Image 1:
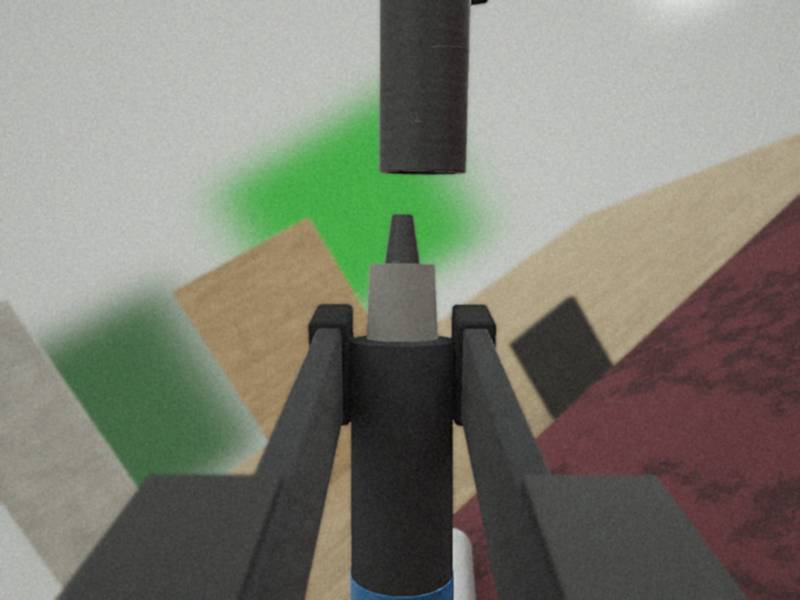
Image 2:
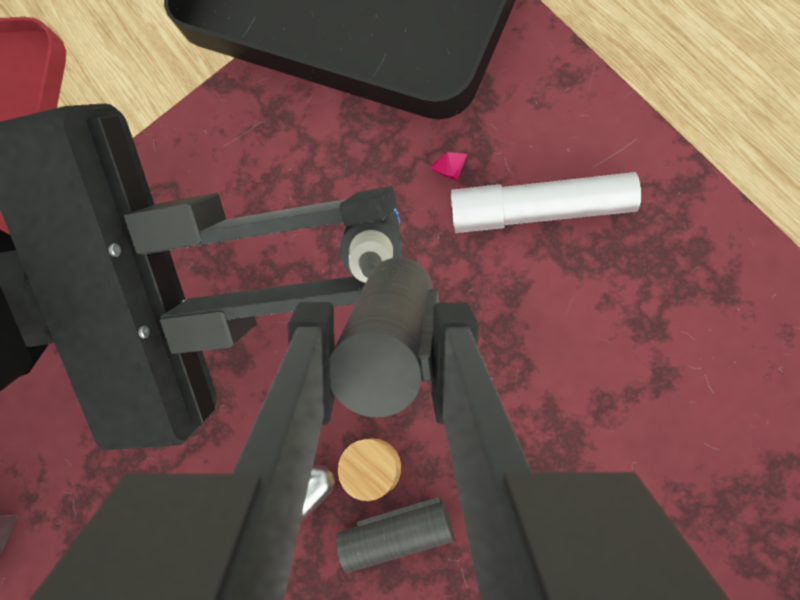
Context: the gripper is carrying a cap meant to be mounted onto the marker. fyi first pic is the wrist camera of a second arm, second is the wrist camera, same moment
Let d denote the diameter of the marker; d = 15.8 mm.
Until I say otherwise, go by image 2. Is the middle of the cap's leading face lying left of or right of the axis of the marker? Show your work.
Leading end at (399, 289), marker at (369, 271)
Gap along the axis ≈ 10.6 mm
Pushed straight on, it lands at (398, 279)
Its miss has a component of 29.2 px right
Scale that way ≈ 3.14 px/mm
Offset = 29.2 / 3.14 = 9.3 mm
Final answer: right
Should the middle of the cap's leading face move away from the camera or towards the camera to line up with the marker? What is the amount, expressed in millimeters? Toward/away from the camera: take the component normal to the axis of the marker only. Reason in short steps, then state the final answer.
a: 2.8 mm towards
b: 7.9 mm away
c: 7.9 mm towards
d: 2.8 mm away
Image 2: leading end at (399, 289), marker at (369, 271)
Image 1: leading end at (422, 173), marker at (402, 215)
Let g be the gap along the axis, d the offset away from image 2's camera, and s the offset to the right in image 2
s ≈ 9.3 mm
In image 2 it looks 4.6 mm out along the axis: 0.26 g + 0.96 d - 0.09 s = 4.6
In image 1 it looks 9.6 mm out along the axis: 0.99 g + 0.02 d - 0.11 s = 9.6
Solving: g = 10.7 mm, d = 2.8 mm
Final answer: a
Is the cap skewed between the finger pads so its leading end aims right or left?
right
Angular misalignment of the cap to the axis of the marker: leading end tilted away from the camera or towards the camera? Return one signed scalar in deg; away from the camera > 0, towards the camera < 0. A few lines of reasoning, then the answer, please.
If it were straight, the cap would be seen about 17° from end-on
It's seen about 20° from end-on
Its rear end leans 20 - 17 = 3° away from the camera, so its leading end points towards the camera
Final answer: -3
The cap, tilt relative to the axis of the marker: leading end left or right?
right
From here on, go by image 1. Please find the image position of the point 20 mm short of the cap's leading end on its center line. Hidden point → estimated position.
(424, 82)
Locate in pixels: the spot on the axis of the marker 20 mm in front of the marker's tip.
(402, 122)
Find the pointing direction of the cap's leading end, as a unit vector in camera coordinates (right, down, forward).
[-0.01, 0.99, 0.16]
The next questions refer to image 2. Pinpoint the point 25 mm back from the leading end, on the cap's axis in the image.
(390, 319)
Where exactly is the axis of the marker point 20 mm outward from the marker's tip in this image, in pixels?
(367, 289)
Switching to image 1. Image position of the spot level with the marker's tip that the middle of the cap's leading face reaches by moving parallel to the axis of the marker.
(422, 219)
